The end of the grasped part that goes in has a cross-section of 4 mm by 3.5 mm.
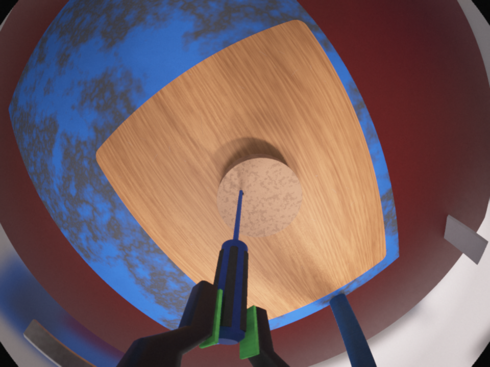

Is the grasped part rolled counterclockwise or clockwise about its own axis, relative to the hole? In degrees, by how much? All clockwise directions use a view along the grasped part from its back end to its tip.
Can't tell exactly from this view: somewhere between 38.0° clockwise and 29.0° counterclockwise. I'd look again from closer, or from another side.
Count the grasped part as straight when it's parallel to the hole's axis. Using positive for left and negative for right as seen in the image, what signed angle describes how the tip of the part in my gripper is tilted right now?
-4.4°
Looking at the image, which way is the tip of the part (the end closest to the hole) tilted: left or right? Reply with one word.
right
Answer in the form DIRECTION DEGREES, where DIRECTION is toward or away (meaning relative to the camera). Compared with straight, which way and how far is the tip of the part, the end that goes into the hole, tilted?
toward 6.5
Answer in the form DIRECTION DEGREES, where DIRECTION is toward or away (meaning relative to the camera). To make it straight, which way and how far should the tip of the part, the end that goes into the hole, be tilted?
away 6.5
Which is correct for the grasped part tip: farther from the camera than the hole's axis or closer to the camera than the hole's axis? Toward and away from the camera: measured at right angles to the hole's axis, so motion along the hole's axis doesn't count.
Closer
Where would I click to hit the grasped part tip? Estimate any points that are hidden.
(241, 191)
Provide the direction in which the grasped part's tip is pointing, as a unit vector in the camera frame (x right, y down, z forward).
[0.03, -0.42, 0.91]
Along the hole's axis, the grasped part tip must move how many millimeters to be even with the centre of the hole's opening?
Can't tell exactly from this far: about 0 to 9 mm. A closer look would help.
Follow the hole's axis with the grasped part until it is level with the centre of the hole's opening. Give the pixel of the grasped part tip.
(241, 190)
